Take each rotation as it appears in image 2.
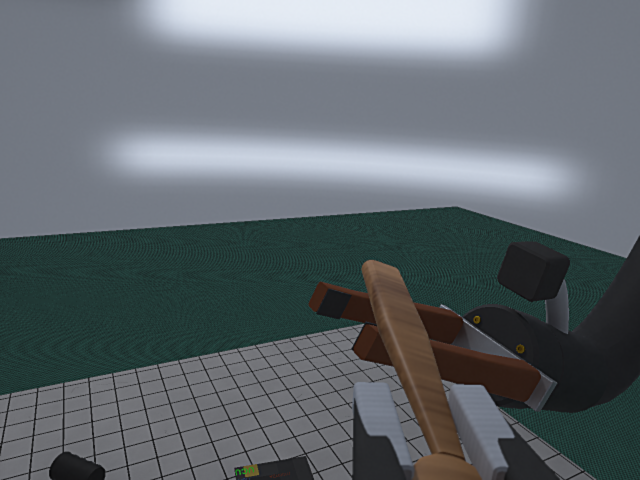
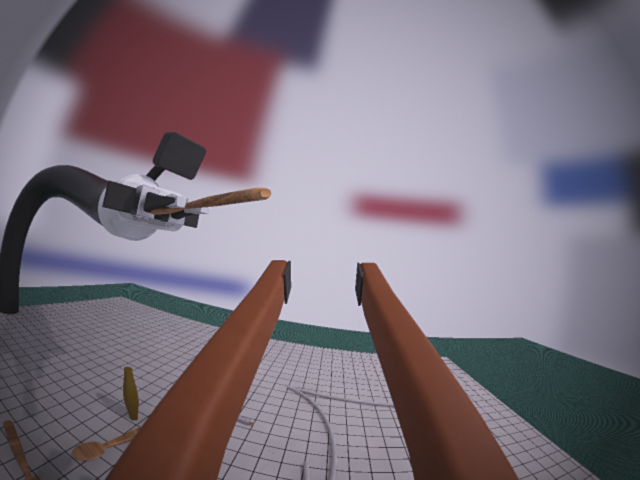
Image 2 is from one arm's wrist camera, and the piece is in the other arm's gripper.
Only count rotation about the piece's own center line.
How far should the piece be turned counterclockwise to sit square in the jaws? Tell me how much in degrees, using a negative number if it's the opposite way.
-17.9
